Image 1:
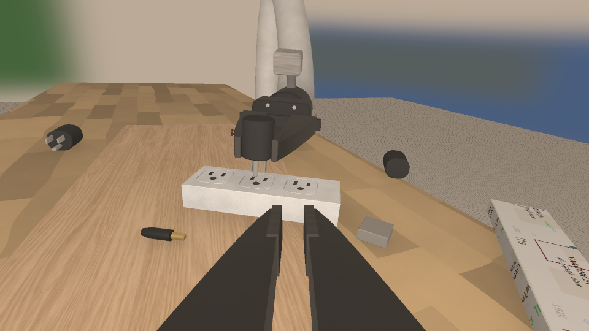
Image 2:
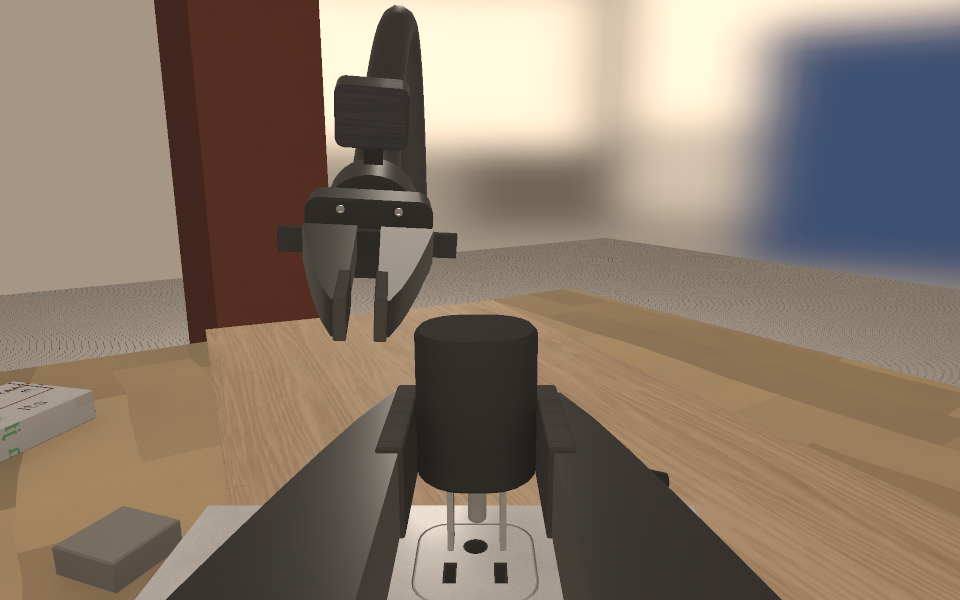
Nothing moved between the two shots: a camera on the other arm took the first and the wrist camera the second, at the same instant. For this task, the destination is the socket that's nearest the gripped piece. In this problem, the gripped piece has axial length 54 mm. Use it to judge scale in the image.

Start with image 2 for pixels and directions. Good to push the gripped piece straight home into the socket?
Yes. It's lined up and straight, so slide it straight in.

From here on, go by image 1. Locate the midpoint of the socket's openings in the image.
[257, 180]

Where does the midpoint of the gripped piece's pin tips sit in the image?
[257, 173]

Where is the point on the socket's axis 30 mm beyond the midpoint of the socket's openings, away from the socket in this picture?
[258, 151]

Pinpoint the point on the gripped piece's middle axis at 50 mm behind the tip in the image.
[258, 122]

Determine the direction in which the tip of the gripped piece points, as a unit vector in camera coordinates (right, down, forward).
[-0.07, 0.93, 0.37]

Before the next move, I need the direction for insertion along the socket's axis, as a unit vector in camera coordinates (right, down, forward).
[-0.06, 0.93, 0.37]

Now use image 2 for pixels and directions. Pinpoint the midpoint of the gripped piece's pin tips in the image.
[477, 532]

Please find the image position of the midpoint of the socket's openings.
[475, 560]

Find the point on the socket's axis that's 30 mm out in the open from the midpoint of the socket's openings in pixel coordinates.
[475, 452]

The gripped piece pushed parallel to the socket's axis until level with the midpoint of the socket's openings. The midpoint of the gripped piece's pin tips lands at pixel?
[477, 559]

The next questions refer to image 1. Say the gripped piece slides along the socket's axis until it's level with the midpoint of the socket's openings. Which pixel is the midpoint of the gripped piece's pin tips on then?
[257, 180]
